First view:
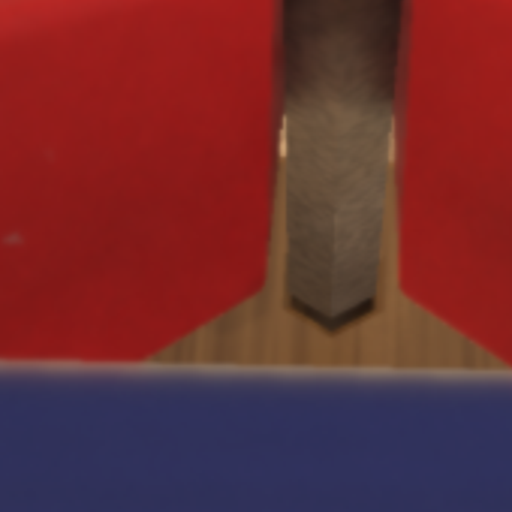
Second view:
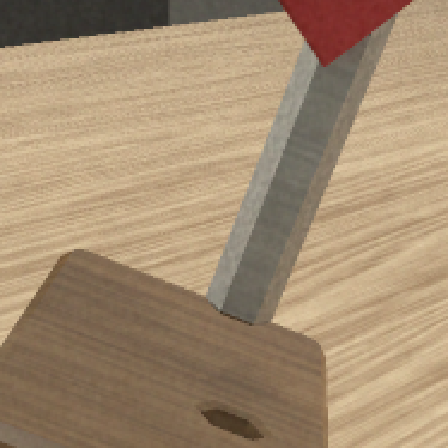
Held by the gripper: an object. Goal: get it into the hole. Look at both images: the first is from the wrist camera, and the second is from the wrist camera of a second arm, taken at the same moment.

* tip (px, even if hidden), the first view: x=332, y=272
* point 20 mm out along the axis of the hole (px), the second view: x=291, y=281
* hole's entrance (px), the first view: x=333, y=282
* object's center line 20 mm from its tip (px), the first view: x=336, y=169
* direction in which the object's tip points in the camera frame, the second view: [-0.33, 0.84, 0.42]
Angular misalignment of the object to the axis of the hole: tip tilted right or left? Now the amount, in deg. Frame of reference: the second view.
0.4 deg right
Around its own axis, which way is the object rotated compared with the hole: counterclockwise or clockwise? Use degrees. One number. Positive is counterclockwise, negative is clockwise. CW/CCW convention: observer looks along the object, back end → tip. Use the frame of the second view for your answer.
0.0
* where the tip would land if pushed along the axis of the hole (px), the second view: x=199, y=405
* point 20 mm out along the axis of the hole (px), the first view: x=340, y=189
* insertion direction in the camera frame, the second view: [-0.34, 0.83, 0.44]
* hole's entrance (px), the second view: x=233, y=419
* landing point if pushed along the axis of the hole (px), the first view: x=328, y=330
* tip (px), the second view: x=236, y=313
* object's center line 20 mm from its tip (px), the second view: x=296, y=164
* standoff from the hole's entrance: 13.5 mm
